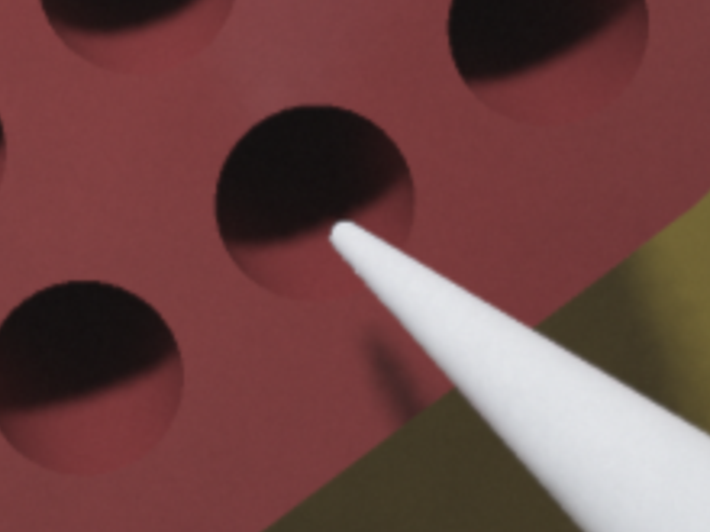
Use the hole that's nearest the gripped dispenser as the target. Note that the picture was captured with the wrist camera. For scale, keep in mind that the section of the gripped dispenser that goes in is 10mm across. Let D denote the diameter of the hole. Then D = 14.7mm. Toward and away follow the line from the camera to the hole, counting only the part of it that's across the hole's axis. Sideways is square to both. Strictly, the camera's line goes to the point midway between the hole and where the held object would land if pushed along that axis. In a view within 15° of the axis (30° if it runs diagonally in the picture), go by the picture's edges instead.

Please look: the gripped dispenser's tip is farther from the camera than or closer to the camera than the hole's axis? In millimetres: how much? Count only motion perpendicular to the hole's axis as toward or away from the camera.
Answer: Closer, 1 mm

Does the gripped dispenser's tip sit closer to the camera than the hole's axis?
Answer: Yes

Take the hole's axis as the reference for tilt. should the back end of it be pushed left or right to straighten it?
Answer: left

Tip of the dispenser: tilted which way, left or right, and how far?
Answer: 12° to the left
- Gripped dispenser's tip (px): (345, 236)
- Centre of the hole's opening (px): (314, 203)
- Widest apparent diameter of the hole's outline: 201 px
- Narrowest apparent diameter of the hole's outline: 196 px
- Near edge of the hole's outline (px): (265, 117)
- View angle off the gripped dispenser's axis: 34 degrees
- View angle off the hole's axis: 25 degrees
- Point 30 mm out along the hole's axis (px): (439, 421)
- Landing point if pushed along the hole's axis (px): (313, 183)
